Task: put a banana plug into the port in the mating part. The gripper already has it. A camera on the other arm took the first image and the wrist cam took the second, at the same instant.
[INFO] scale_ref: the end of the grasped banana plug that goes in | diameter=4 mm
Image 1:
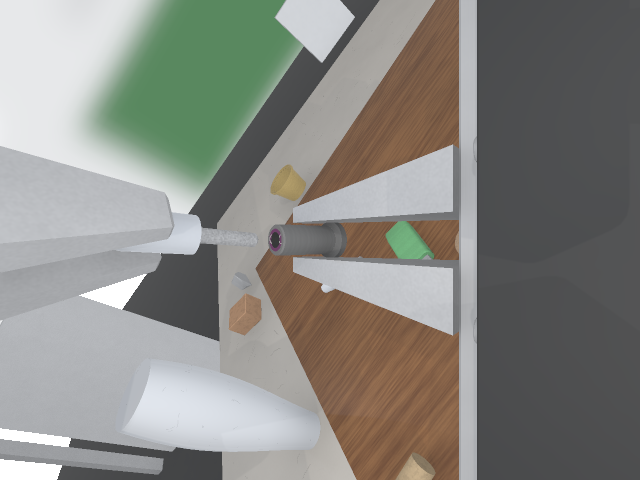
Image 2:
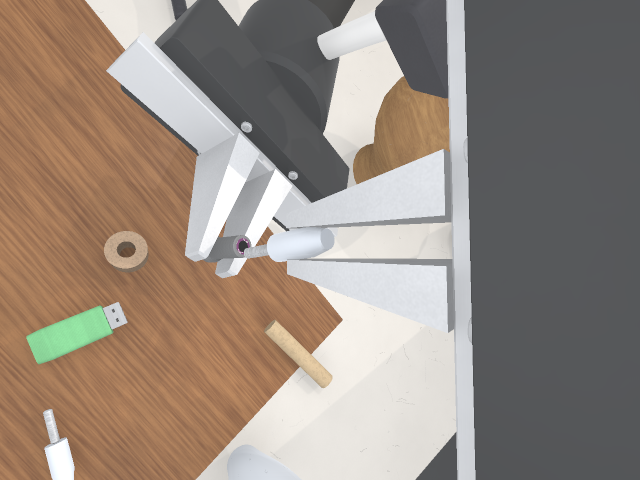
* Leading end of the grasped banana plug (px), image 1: [255, 240]
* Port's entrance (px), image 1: [275, 240]
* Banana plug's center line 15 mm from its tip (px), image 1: [204, 235]
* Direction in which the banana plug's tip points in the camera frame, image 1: [0.74, 0.08, 0.67]
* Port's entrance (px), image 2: [243, 246]
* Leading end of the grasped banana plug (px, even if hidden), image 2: [247, 253]
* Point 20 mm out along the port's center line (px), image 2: [278, 243]
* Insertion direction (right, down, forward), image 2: [-0.77, 0.06, 0.64]
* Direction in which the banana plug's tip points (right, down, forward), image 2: [-0.74, 0.13, 0.66]
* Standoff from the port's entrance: 4.5 mm
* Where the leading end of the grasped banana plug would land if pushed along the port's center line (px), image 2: [239, 253]
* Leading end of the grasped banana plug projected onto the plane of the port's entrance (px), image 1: [269, 240]
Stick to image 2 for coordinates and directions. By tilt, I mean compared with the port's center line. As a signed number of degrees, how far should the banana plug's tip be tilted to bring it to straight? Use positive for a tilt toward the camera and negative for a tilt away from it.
+2°
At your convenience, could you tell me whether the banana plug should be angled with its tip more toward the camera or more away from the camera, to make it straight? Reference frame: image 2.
Toward
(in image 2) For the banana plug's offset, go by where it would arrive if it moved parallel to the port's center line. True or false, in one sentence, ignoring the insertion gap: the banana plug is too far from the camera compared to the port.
False, it is not too far from the camera.
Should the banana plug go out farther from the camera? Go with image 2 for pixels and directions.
Yes
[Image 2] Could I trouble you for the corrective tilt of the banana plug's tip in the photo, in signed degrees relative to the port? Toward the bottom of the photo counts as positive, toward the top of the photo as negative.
-4°
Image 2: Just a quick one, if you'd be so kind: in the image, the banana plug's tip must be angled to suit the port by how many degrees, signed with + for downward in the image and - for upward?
-4°
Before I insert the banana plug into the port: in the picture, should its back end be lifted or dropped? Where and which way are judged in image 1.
Dropped
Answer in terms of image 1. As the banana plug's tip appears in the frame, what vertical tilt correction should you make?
Tip tilted up
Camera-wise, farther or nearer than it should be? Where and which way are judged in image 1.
Farther
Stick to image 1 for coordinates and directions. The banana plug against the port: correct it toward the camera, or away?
toward the camera
